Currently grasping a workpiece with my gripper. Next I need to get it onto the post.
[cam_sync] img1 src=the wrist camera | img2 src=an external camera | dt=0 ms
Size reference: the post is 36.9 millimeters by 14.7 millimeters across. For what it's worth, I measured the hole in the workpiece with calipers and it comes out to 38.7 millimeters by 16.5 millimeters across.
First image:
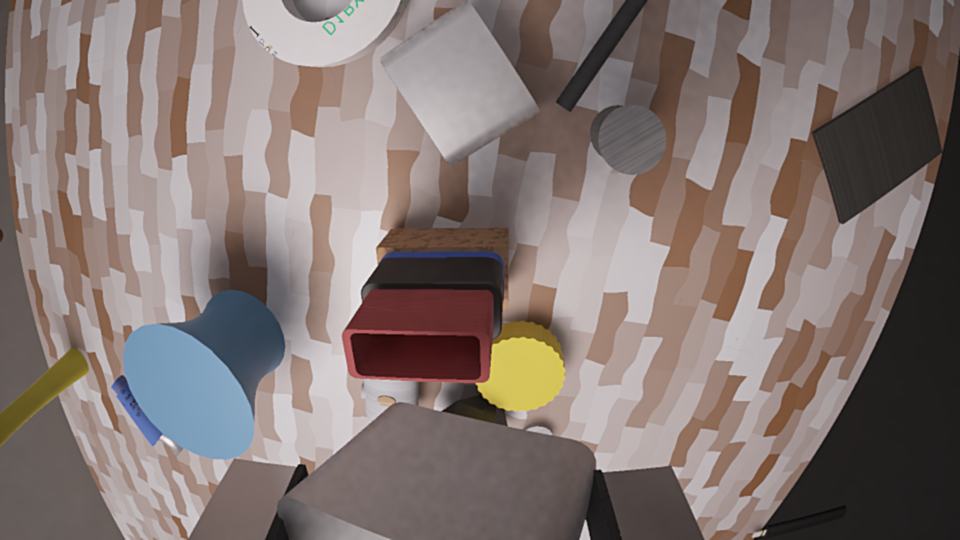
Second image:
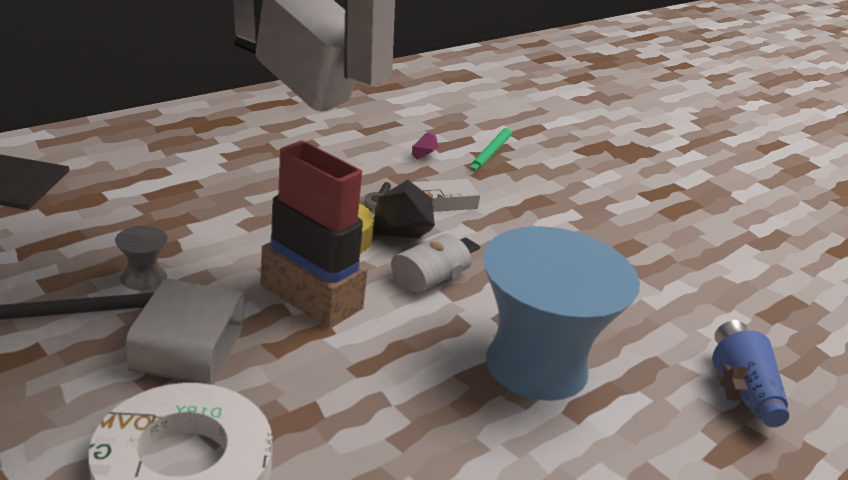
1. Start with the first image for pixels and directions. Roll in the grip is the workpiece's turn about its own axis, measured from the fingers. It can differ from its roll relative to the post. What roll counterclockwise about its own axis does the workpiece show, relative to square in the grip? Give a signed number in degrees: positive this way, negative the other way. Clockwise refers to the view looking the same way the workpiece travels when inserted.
-2
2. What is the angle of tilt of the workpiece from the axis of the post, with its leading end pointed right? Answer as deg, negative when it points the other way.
19
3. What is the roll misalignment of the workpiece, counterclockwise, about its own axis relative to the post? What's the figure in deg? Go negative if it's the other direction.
-1
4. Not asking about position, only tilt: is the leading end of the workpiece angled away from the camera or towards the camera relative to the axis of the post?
Away
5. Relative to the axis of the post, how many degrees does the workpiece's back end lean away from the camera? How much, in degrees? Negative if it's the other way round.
-5
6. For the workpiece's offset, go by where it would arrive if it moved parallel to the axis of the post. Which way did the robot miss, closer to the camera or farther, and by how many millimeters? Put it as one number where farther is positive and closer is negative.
+2 mm
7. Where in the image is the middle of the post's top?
(414, 357)
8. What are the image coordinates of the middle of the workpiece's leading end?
(483, 465)
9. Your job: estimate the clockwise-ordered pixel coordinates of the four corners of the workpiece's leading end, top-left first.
(384, 395), (601, 443), (584, 527), (390, 477)
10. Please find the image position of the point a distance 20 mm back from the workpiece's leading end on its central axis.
(440, 530)
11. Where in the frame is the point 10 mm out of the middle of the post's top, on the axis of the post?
(407, 380)
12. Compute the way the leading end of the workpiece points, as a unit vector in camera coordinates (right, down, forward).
[0.36, -0.21, 0.91]
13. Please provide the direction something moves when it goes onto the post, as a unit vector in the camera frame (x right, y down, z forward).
[0.06, -0.37, 0.93]
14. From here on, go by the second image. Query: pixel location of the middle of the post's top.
(320, 160)
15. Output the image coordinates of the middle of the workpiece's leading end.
(303, 75)
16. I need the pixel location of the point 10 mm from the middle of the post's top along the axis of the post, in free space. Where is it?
(322, 138)
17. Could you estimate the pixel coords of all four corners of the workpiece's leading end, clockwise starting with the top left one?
(250, 53), (288, 37), (356, 97), (319, 115)
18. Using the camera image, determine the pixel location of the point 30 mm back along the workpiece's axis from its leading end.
(314, 17)
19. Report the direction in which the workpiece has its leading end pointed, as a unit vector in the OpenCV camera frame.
[-0.25, 0.62, 0.74]
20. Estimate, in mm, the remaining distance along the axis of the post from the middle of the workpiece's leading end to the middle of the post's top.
30 mm
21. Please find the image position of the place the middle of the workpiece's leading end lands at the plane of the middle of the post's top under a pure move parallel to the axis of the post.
(299, 140)
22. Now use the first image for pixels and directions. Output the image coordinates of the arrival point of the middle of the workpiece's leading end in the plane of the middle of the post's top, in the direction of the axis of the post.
(490, 378)
